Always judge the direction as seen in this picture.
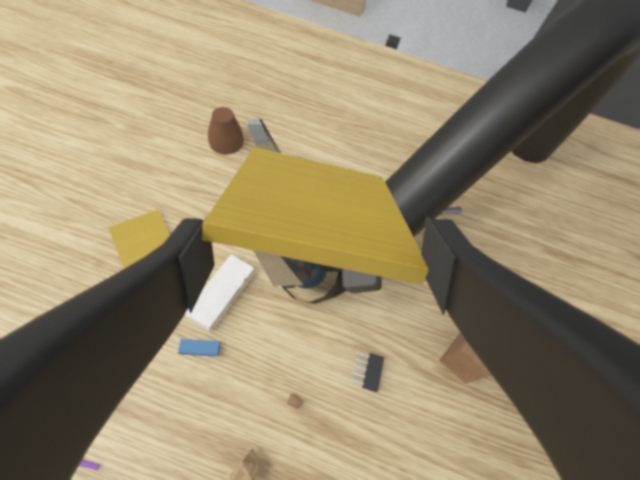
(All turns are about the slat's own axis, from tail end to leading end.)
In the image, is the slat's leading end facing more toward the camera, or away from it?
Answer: Away

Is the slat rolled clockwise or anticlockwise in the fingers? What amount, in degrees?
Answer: 13 degrees clockwise

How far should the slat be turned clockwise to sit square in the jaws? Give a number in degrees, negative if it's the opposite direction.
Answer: -13
